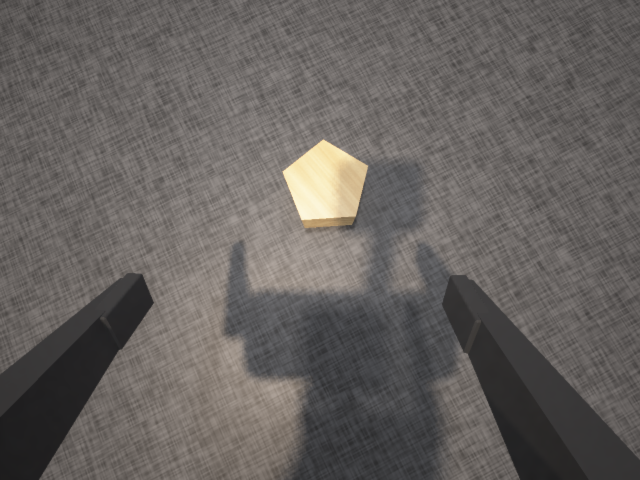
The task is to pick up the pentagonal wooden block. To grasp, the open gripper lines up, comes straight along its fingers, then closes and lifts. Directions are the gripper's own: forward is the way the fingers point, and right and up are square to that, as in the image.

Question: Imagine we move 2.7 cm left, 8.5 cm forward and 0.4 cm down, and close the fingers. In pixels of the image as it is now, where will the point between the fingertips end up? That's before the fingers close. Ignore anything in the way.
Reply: (263, 197)

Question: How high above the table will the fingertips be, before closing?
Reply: 1.6 cm

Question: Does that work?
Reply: No

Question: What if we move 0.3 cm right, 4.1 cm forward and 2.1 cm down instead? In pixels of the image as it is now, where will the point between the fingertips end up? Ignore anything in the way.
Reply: (310, 266)

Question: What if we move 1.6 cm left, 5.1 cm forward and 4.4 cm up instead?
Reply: (263, 123)

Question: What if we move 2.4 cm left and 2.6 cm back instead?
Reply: (198, 352)

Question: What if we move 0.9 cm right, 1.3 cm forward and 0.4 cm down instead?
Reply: (322, 274)
